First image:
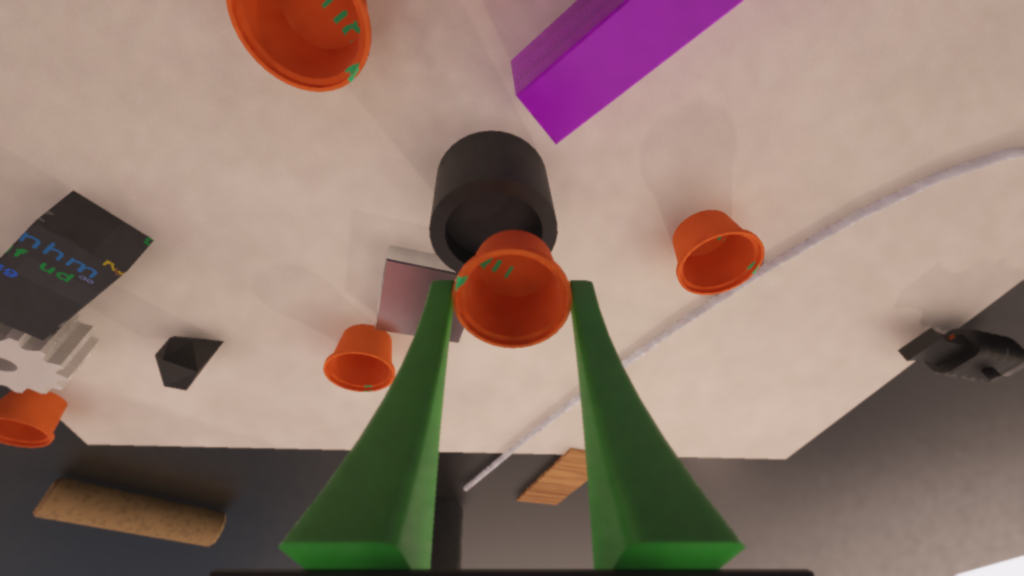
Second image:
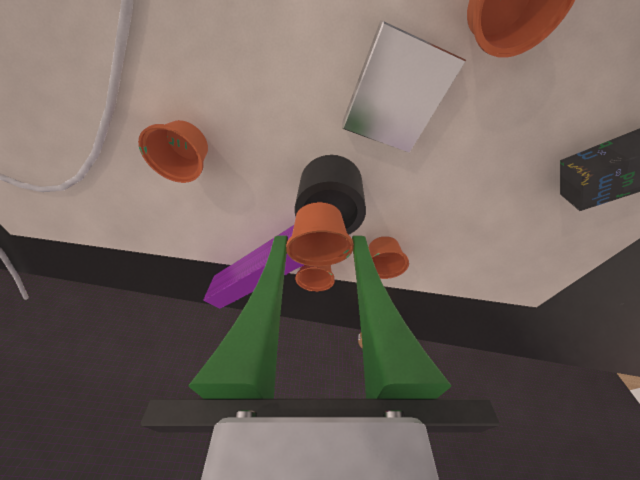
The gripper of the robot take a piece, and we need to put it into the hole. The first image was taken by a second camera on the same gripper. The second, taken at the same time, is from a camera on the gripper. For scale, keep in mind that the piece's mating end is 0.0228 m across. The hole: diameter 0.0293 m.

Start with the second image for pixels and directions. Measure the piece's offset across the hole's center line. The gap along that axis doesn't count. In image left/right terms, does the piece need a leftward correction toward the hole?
No

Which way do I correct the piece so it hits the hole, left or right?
right

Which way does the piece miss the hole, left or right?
left

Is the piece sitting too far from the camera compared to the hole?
No

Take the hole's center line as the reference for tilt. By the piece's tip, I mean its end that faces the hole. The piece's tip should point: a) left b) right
b

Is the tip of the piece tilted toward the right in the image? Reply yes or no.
no

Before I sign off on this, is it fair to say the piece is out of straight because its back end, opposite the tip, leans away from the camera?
Yes

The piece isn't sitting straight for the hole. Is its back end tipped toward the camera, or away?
Away
